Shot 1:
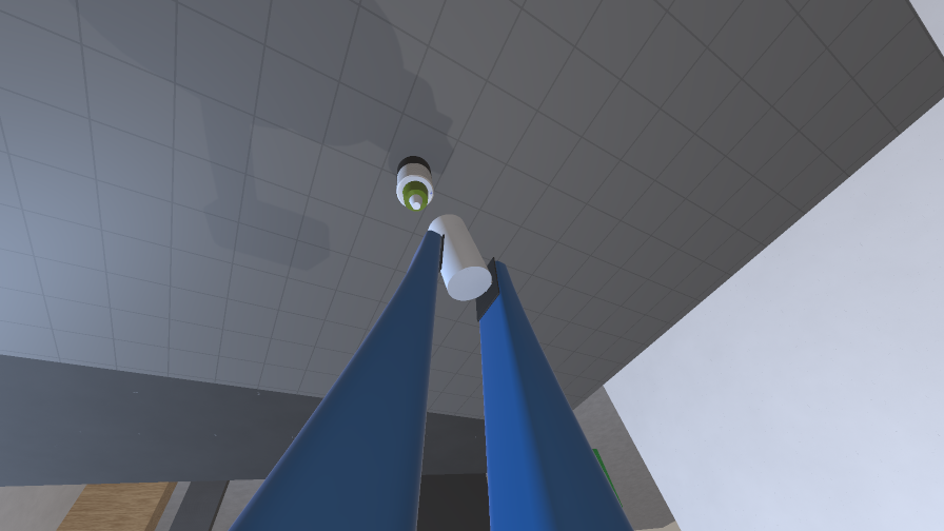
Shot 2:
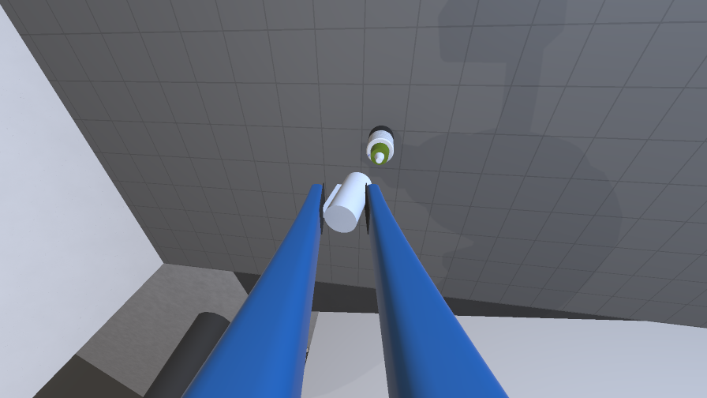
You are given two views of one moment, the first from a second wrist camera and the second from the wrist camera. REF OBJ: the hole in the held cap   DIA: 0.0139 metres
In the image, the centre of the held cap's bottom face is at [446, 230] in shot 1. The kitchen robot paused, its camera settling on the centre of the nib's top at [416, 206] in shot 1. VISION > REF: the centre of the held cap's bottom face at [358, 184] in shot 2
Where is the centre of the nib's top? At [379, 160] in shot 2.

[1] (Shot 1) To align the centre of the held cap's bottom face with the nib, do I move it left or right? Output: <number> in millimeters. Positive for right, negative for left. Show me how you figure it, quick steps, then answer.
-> Leading end at [446, 230], nib at [416, 206]
Gap along the axis ≈ 23.3 mm
Pushed straight on, it lands at [441, 205]
Its miss has a component of 25.0 px right
Scale that way ≈ 2.08 px/mm
Offset = 25.0 / 2.08 = 12.0 mm
Final answer: -12.0

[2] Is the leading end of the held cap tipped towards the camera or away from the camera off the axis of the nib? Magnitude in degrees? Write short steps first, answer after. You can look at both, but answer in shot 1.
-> Leading end at [446, 230]
30 mm back along its center line: [466, 276]
If it were straight, that would be at [455, 273]
The difference has a component of 4.7 px away from the camera
At about 2.14 px/mm, that's 4.7 / 2.14 = 2.2 mm
Its tail end leans asin(2.2 / 30) = 4° that way, so its leading end points towards the camera
Final answer: Towards, 4°

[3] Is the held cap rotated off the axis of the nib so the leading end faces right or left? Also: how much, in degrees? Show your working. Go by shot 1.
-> Leading end at [446, 230]
30 mm back along its center line: [466, 276]
If it were straight, that would be at [455, 273]
The difference has a component of 10.9 px right
At about 2.76 px/mm, that's 10.9 / 2.76 = 3.9 mm
Its tail end leans asin(3.9 / 30) = 7° that way, so its leading end points left
Final answer: Left, 7°

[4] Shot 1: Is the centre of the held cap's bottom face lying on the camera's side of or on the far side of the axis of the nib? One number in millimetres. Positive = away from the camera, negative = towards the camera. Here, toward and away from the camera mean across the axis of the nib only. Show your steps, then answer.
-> Shot 1: leading end at [446, 230], nib at [416, 206]
Shot 2: leading end at [358, 184], nib at [379, 160]
Let g be the gap along the axis, d the offset away from shot 1's camera, and s the offset to the right in shot 1
s ≈ 12.0 mm
In shot 1 it looks 10.8 mm out along the axis: 0.45 g + 0.89 d - 0.07 s = 10.8
In shot 2 it looks 14.5 mm out along the axis: 0.42 g - 0.77 d + 0.48 s = 14.5
Solving: g = 23.2 mm, d = 1.3 mm
Final answer: 1.3

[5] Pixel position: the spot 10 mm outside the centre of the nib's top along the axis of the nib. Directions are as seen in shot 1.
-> [417, 216]

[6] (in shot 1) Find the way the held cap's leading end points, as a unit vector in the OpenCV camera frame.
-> [-0.27, -0.64, 0.72]

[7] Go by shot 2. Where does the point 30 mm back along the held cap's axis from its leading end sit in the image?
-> [342, 214]

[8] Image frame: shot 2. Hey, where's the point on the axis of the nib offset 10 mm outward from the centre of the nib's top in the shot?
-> [378, 167]

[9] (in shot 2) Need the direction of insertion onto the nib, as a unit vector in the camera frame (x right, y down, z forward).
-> [0.15, -0.56, 0.81]

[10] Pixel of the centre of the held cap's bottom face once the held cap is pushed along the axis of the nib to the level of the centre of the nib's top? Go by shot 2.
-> [361, 166]
